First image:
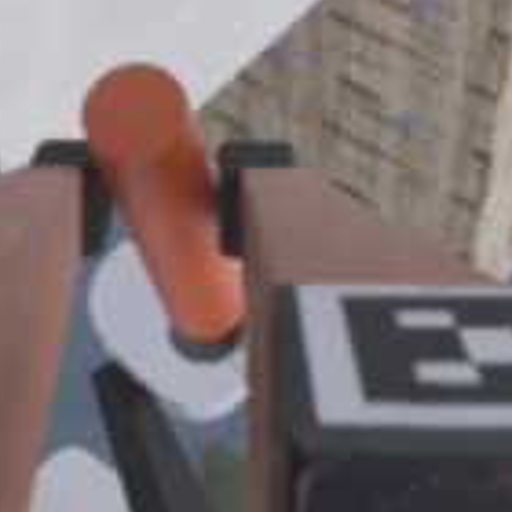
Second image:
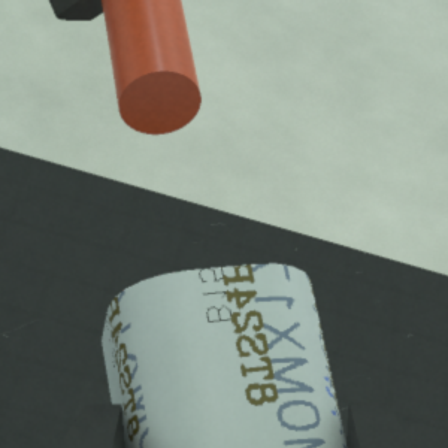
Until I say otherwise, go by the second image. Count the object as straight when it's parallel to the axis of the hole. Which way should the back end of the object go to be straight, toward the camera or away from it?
Toward the camera, by 14°.

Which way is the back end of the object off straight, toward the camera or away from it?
Away from the camera, by 14°.
